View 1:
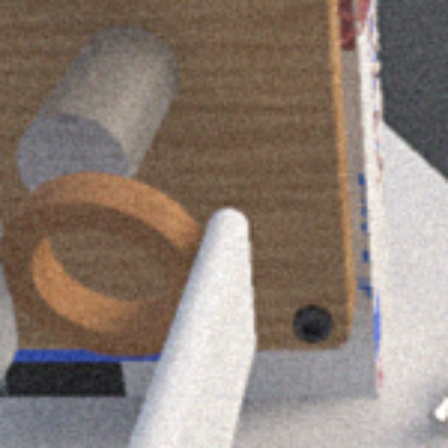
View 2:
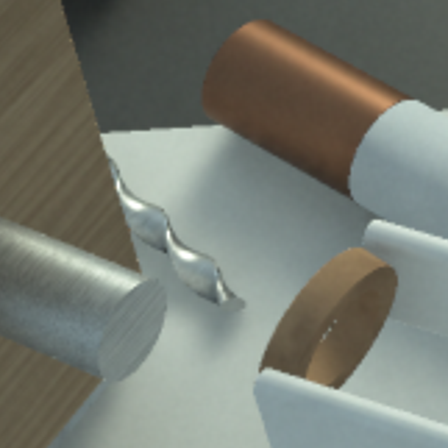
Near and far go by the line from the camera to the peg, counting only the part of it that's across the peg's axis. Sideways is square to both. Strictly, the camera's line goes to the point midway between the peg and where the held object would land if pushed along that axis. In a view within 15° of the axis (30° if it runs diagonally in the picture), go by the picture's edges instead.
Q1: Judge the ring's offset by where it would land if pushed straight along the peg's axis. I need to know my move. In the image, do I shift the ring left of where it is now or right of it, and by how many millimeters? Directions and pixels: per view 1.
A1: Left of it, 8 mm

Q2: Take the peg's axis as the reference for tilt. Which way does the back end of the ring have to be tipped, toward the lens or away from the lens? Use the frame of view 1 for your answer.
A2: Toward the lens

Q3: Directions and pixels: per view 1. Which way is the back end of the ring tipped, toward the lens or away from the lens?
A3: Away from the lens

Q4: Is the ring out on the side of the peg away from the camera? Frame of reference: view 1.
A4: No

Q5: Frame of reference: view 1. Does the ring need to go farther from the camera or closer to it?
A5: Farther from the camera, by 6 mm.

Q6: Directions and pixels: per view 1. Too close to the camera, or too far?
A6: Too close.
